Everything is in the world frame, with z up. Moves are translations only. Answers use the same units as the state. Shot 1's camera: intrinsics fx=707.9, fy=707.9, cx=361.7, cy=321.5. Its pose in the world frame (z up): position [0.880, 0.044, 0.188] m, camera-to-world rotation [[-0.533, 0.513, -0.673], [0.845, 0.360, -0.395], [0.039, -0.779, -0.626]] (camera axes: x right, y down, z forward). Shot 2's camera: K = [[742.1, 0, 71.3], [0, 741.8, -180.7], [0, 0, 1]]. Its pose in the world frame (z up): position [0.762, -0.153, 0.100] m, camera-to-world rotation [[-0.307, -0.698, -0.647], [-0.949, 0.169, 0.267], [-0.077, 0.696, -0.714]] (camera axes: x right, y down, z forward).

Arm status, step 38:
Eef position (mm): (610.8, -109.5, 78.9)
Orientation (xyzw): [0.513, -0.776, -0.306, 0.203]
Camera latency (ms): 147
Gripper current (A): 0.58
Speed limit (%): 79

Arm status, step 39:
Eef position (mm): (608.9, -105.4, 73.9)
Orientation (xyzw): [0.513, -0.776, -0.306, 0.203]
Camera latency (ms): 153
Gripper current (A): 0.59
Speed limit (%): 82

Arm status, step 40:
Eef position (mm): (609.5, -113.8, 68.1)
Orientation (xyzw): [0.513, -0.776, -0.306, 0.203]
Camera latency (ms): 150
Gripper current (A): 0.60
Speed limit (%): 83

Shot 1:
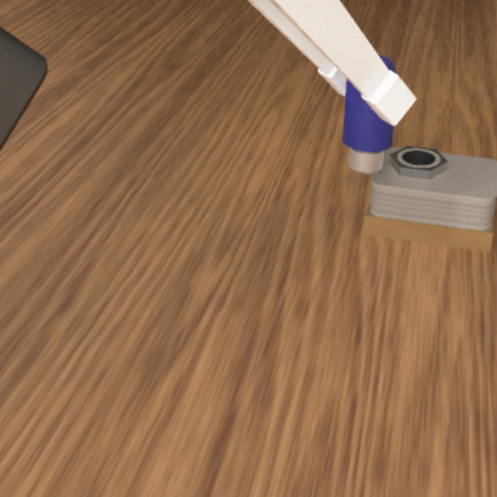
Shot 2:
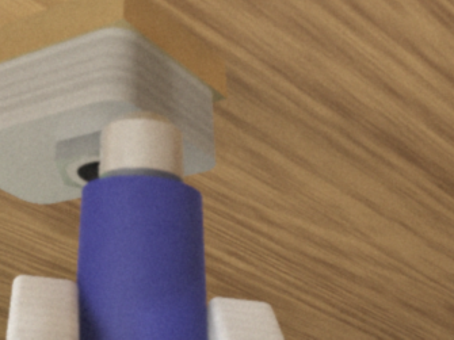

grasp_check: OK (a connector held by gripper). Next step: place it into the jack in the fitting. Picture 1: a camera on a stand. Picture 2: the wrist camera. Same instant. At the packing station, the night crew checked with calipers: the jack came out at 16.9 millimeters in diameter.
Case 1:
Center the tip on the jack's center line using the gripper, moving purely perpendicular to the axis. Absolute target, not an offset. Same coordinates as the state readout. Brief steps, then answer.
Now at (609.5, -113.8, 68.1)
Move by (-27.8, 14.3, 0.0)
x: 609.5 - 27.8 = 581.7
y: -113.8 + 14.3 = -99.5
z: 68.1 + 0.0 = 68.1
Final answer: (581.7, -99.5, 68.1)
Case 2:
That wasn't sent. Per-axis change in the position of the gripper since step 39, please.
(0.6, -8.4, -5.8)
